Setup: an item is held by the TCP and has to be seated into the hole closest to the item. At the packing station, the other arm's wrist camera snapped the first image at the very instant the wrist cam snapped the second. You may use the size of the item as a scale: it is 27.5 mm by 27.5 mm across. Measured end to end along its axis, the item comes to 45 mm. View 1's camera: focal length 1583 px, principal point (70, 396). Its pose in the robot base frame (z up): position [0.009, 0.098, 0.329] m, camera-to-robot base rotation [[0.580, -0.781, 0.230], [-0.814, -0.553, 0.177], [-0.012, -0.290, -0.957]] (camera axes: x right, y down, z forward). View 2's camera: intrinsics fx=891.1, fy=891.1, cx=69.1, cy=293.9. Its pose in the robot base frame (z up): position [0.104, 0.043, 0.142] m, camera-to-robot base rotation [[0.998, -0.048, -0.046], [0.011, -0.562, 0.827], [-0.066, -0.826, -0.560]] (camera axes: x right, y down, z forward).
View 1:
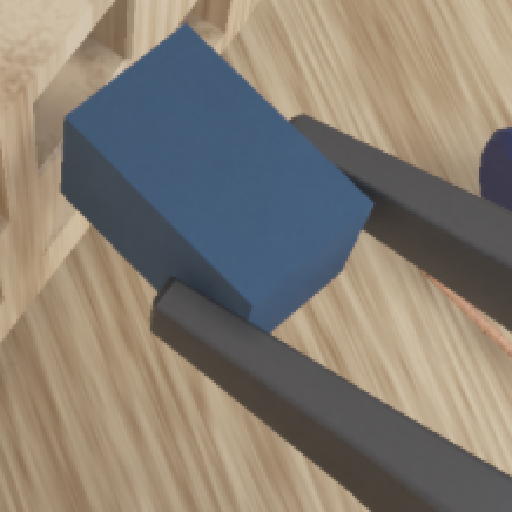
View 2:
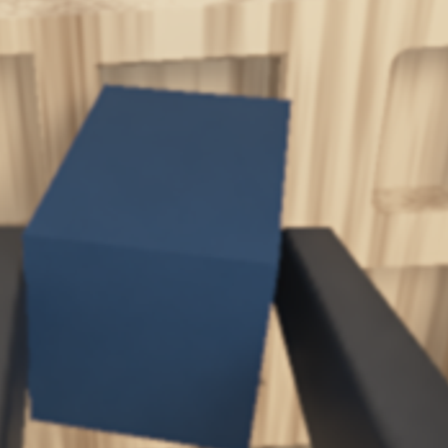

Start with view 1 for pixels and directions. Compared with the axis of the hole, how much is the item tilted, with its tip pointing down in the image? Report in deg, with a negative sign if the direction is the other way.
-12
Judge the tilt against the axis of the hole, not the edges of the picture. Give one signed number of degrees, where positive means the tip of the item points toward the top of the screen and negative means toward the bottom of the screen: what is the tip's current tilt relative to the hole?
12
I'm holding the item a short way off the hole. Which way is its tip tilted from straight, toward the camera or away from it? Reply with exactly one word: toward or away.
away
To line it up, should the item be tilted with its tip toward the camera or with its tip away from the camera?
Tilt it 5° with its tip toward the camera.
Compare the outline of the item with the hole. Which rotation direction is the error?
Clockwise
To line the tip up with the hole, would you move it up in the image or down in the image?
up
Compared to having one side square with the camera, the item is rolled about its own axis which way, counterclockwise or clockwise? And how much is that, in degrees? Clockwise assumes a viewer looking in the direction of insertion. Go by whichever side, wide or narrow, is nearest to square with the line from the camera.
clockwise, 23°
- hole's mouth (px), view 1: (85, 80)
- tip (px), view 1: (120, 110)
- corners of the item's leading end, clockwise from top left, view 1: (64, 116), (185, 22), (170, 104), (59, 192)
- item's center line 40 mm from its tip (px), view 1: (279, 268)
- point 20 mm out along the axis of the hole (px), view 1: (179, 140)
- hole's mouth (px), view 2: (188, 147)
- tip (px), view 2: (189, 175)
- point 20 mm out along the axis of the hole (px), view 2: (202, 206)
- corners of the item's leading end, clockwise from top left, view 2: (104, 84), (292, 99), (268, 261), (101, 241)
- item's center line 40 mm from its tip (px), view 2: (148, 326)
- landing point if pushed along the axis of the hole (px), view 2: (184, 153)
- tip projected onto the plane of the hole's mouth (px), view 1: (83, 86)
